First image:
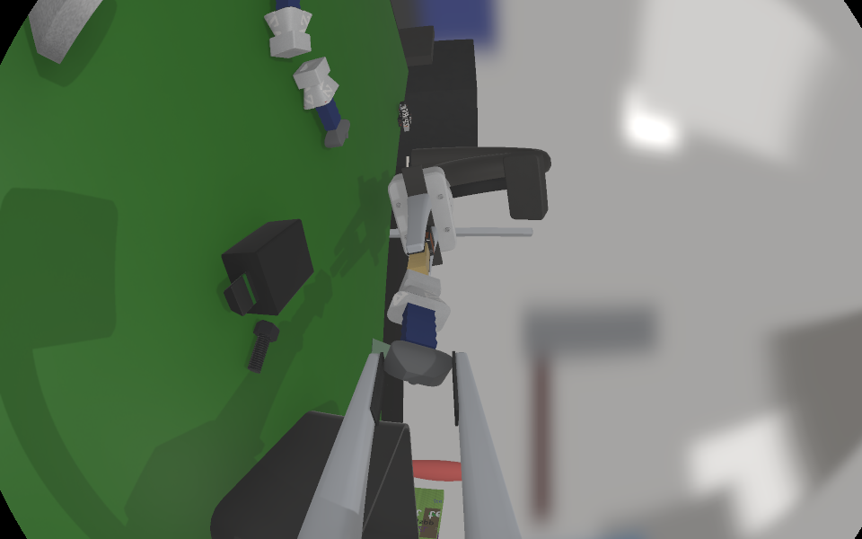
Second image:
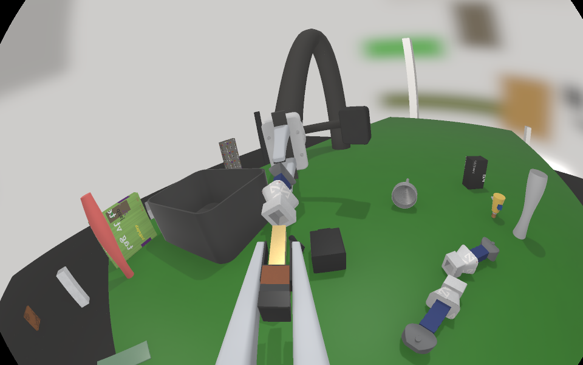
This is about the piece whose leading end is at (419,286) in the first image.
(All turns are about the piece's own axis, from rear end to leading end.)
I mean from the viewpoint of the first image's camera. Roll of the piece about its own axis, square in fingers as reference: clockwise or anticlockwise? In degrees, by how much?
24° clockwise

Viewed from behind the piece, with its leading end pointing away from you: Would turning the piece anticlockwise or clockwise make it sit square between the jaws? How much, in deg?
24° anticlockwise

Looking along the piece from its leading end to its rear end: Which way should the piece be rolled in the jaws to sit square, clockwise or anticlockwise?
clockwise

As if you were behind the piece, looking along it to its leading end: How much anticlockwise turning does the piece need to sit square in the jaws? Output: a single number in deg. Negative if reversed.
24
